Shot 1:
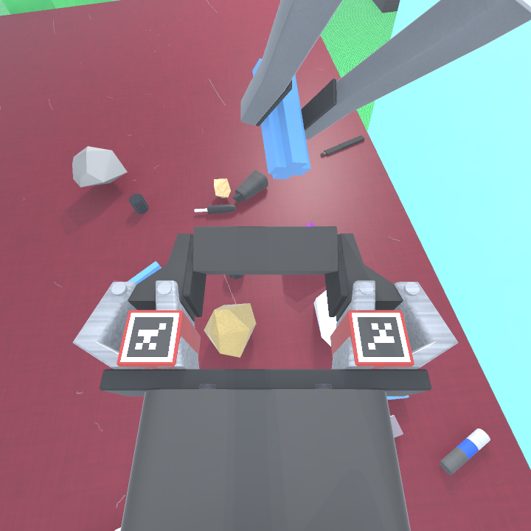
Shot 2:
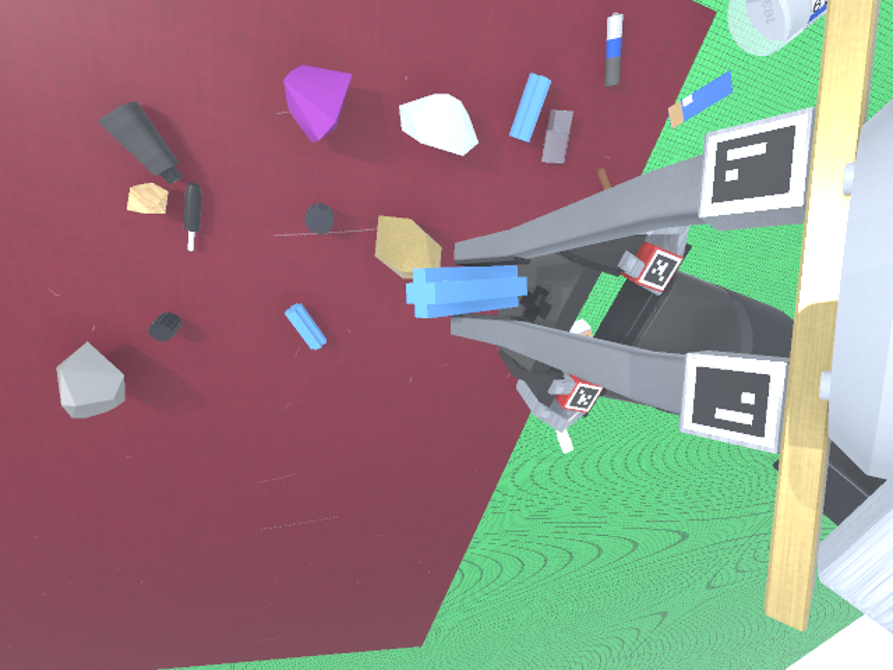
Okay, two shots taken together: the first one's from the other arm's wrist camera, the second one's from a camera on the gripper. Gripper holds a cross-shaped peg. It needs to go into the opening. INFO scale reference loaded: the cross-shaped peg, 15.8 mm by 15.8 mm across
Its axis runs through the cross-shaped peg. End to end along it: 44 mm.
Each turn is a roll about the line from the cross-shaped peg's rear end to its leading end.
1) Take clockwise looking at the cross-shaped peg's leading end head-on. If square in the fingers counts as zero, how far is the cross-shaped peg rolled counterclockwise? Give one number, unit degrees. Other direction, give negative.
0

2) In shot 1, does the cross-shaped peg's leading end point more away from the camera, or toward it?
toward
